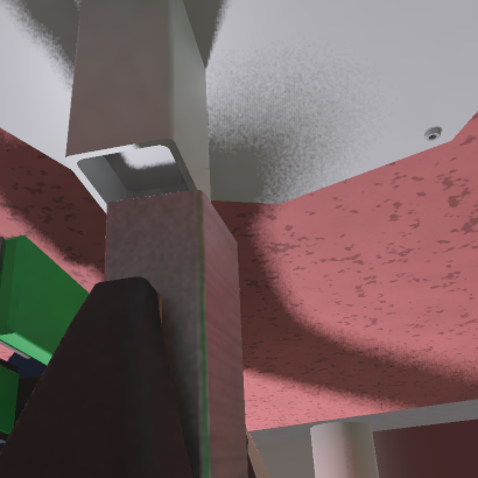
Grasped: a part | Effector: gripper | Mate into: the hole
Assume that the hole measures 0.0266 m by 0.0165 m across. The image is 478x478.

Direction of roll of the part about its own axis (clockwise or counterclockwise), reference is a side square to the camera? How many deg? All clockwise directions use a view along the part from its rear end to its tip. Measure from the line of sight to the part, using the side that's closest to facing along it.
18 deg counterclockwise

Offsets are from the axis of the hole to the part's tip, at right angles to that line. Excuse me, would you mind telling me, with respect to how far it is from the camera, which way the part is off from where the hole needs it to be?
Too near the camera

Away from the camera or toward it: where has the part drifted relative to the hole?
Toward it

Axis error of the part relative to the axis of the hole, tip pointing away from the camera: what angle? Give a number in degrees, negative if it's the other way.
-7
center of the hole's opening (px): (144, 193)
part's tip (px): (177, 225)
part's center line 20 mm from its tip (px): (178, 342)
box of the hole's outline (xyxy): [73, 143, 204, 231]
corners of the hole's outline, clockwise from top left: (73, 160), (166, 143), (204, 220), (127, 231)
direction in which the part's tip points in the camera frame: [0.00, -0.94, 0.34]
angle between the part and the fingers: 11 deg
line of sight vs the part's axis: 68 deg
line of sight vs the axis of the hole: 58 deg
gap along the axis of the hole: 9 mm
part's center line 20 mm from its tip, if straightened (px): (178, 338)
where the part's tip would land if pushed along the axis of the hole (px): (177, 179)
